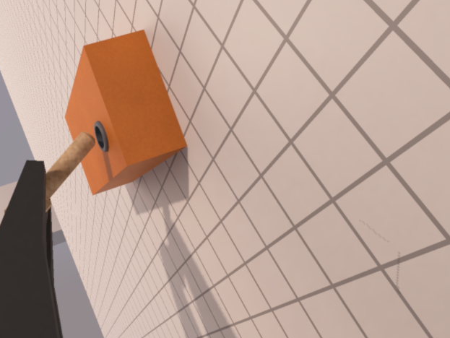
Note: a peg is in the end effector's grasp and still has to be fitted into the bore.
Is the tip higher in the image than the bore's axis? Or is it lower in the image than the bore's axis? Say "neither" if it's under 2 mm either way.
neither
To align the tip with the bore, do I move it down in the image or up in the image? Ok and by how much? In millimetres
Down, 1.3 mm
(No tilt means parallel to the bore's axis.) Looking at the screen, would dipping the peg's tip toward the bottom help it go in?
Yes
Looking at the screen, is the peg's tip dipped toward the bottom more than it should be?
No
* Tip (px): (90, 136)
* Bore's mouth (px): (99, 137)
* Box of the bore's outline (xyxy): [95, 125, 103, 148]
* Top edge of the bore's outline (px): (96, 125)
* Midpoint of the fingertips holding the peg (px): (40, 181)
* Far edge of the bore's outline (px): (96, 138)
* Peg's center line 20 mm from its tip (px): (51, 181)
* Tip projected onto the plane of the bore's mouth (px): (98, 133)
